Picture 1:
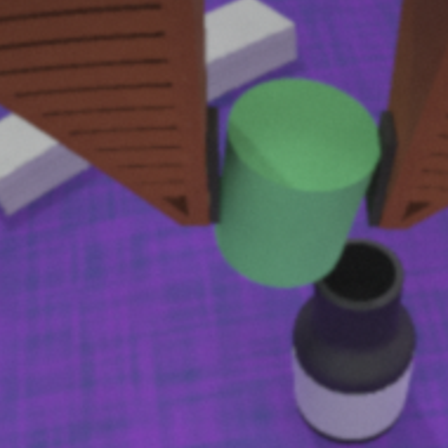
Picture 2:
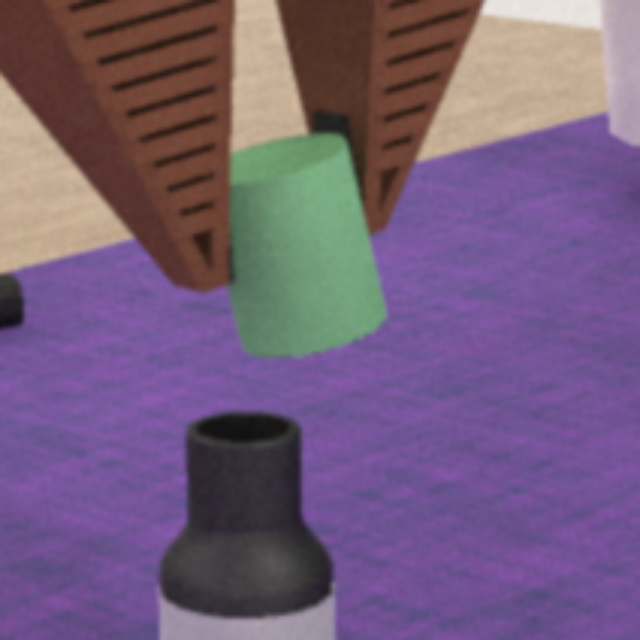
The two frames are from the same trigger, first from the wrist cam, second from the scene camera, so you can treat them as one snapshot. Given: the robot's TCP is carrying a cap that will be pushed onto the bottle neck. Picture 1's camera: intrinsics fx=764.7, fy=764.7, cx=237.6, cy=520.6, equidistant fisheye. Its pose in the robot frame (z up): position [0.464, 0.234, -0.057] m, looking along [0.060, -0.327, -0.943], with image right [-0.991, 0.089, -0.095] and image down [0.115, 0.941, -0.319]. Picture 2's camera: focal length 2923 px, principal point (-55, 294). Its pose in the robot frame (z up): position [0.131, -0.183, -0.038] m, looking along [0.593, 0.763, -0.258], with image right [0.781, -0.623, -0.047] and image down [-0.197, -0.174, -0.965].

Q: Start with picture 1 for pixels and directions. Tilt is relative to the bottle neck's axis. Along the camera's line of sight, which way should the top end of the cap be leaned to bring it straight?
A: Away from the camera
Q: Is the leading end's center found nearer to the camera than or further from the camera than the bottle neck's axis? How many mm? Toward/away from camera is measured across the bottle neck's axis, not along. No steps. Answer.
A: Nearer, 1 mm
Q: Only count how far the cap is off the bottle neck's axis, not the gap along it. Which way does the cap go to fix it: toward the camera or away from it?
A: Away from the camera, 1 mm.
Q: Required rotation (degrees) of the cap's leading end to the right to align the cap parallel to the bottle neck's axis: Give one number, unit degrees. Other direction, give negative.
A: 11
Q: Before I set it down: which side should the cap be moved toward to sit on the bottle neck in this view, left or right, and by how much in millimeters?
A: Right, 15 millimeters
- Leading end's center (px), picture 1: (279, 233)
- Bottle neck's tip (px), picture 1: (358, 271)
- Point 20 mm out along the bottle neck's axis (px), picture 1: (362, 205)
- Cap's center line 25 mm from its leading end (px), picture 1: (300, 149)
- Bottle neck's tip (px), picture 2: (243, 427)
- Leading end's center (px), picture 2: (314, 330)
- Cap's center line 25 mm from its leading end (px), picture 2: (278, 185)
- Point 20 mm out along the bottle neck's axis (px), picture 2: (240, 307)
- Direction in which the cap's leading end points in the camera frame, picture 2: [0.26, 0.93, 0.26]
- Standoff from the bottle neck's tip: 13 mm
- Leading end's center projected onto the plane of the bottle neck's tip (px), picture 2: (315, 407)
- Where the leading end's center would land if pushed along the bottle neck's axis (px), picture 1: (282, 275)
